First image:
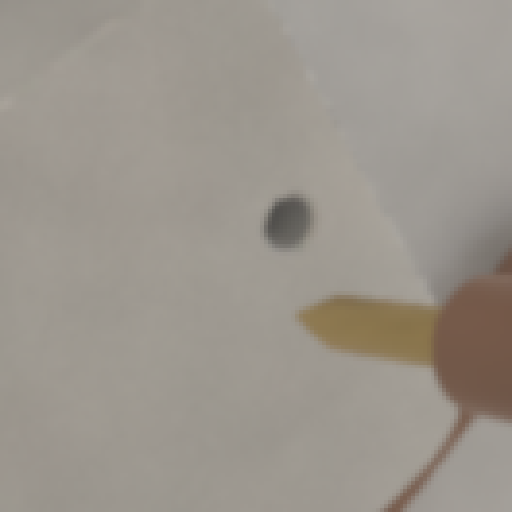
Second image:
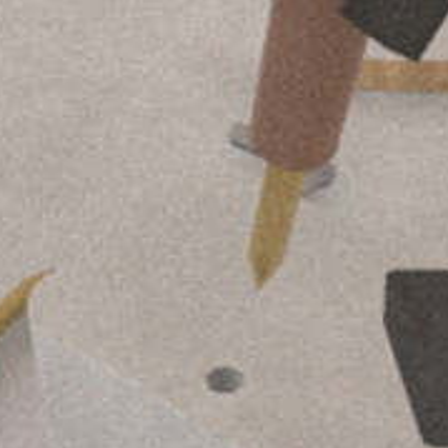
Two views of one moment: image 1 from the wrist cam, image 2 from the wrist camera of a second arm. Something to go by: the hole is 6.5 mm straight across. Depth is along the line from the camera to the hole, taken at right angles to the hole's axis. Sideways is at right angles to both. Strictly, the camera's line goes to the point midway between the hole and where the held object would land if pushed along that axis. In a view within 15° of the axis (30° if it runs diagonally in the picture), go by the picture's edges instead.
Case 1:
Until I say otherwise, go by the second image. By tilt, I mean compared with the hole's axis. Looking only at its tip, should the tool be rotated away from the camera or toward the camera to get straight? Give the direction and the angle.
Toward the camera, 14°

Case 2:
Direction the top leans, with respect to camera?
Toward the camera.
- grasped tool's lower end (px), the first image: (298, 316)
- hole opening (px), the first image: (291, 224)

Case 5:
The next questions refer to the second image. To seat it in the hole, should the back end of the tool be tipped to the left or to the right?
left

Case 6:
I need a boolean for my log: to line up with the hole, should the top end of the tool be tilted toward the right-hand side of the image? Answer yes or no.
no

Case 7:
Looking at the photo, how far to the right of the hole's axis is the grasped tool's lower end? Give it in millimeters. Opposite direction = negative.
5

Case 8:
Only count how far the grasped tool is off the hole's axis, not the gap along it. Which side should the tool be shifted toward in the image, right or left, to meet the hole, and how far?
Left, 5 mm
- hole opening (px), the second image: (225, 376)
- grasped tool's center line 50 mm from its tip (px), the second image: (315, 40)
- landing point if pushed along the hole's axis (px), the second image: (256, 349)
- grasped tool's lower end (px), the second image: (258, 287)
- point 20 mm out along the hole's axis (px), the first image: (392, 279)
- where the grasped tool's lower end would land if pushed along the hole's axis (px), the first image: (234, 276)

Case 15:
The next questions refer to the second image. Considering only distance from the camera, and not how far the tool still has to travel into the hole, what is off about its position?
It is too far from the camera

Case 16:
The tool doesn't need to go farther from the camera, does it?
No, it doesn't.
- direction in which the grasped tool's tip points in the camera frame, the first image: [-0.59, 0.11, 0.80]
